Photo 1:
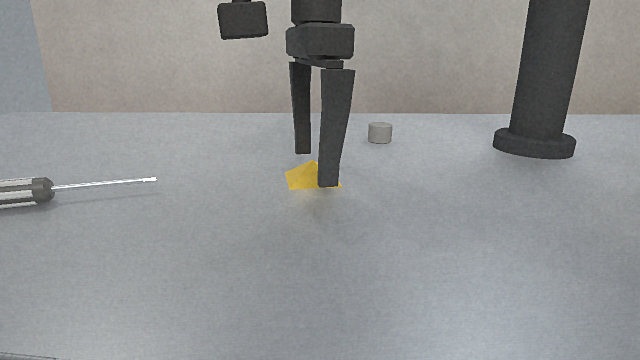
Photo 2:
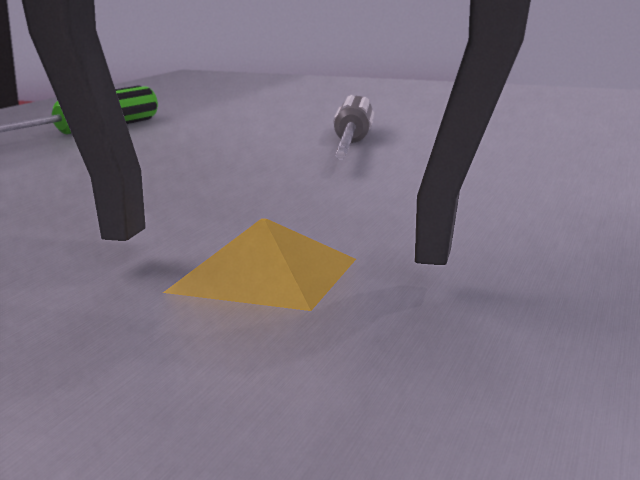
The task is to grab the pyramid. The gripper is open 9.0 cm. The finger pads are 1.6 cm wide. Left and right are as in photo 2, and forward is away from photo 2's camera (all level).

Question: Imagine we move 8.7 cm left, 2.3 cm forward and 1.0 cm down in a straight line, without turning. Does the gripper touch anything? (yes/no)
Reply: yes
